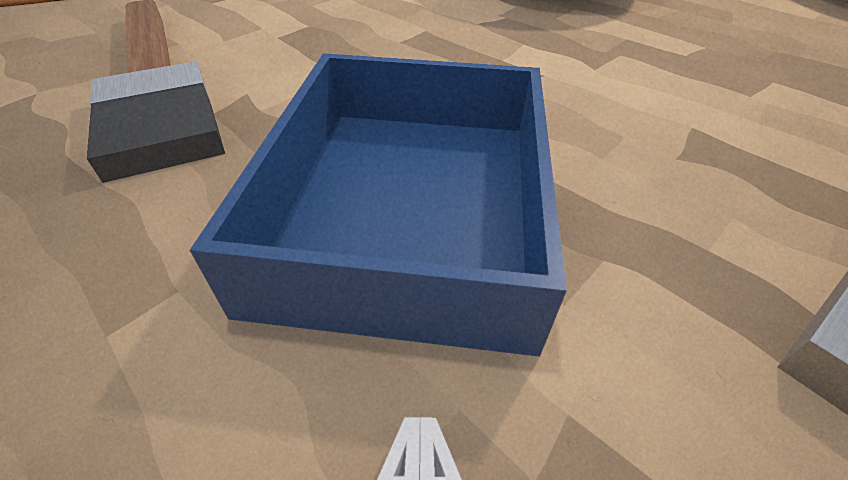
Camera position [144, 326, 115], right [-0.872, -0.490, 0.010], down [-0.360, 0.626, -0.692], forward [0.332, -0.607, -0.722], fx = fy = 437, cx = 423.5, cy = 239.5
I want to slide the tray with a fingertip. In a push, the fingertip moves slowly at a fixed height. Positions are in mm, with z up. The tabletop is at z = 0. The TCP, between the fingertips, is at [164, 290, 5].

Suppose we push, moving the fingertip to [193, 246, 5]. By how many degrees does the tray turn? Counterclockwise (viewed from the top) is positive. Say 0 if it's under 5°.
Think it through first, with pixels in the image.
The push goes from [420, 427] to [409, 264].
In the image, it goes mostly up.
The center of mass is at [409, 184]. Projected to the push's height, it's at [409, 195].
The push's line passes through the center of mass.
Pushing up, through the center of mass, slides it with almost no turn.
Answer: 0
